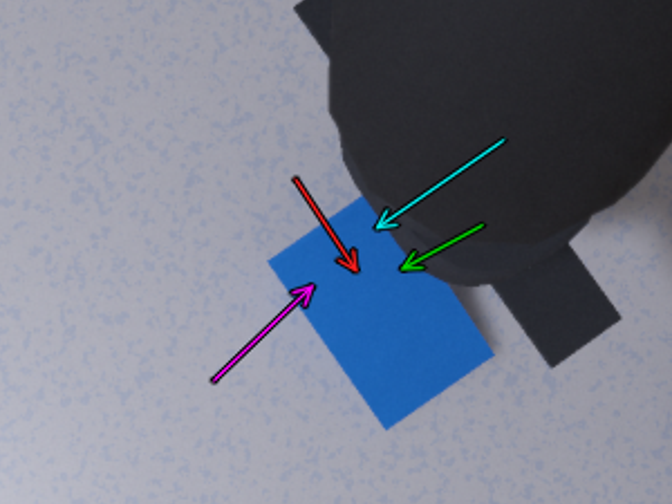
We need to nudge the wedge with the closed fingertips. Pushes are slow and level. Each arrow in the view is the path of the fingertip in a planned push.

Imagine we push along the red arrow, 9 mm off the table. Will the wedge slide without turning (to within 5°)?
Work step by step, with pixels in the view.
The push goes from (295, 179) to (355, 270).
In the view, it goes mostly down.
The center of mass is at (368, 288).
The push's line passes through the center of mass.
Pushing down, through the center of mass, slides it with almost no turn.
Answer: Yes.
